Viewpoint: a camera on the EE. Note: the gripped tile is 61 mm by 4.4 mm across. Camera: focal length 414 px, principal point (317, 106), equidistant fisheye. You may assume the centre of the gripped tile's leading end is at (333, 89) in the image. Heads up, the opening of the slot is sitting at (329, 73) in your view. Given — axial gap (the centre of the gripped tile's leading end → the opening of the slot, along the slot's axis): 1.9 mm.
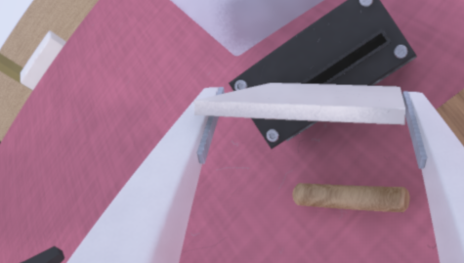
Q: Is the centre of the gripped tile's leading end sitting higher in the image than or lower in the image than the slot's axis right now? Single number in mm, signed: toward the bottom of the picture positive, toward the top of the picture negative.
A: +7.4
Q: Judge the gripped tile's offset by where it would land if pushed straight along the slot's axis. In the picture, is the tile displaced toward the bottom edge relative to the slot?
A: Yes
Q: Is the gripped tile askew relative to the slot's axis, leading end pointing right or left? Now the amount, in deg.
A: 1.1 deg right
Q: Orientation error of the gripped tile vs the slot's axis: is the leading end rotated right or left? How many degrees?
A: 1.1 deg right
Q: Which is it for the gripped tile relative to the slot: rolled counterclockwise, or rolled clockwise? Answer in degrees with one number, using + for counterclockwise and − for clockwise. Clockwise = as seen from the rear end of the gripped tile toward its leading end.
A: -34.7
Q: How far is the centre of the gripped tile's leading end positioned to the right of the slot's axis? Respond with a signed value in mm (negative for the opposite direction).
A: +2.3
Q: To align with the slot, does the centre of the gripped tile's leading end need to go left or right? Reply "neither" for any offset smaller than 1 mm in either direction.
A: left
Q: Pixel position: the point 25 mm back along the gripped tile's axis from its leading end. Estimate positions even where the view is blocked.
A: (325, 94)
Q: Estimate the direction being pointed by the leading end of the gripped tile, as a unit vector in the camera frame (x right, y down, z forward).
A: [0.18, -0.12, 0.98]
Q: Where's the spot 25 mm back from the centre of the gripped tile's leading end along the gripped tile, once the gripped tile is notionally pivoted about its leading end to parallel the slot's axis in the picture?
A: (326, 94)
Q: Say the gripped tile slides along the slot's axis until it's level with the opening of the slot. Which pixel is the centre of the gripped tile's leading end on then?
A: (334, 89)
